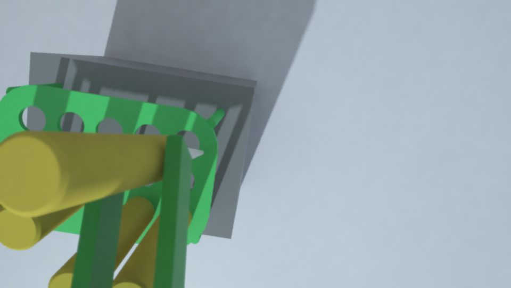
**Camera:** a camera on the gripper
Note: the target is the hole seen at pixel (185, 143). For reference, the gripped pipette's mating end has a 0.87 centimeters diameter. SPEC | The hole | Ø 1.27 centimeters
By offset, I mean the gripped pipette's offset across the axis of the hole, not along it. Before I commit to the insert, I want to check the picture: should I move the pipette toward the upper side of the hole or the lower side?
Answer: Move it toward the upper side in the picture.
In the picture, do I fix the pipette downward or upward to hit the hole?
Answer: Fix it upward in the picture.
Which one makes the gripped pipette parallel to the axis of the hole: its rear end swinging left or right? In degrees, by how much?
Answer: Right, 6°
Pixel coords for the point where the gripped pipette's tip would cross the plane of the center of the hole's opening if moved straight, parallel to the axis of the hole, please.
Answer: (202, 151)
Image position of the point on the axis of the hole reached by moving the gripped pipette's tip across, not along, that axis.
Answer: (185, 144)
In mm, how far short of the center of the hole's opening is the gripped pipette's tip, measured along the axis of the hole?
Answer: 1.9 mm
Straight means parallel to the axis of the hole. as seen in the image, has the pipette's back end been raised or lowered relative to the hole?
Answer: it's been raised.
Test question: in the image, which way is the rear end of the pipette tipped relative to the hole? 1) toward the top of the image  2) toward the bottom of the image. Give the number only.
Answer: 1
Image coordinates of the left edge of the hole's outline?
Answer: (172, 143)
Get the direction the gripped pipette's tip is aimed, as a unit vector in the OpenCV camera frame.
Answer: [0.12, -0.02, 0.99]
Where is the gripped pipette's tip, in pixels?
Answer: (202, 152)
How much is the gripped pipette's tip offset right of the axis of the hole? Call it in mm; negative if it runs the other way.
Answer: +7.7
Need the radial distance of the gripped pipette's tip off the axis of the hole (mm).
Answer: 8.5 mm
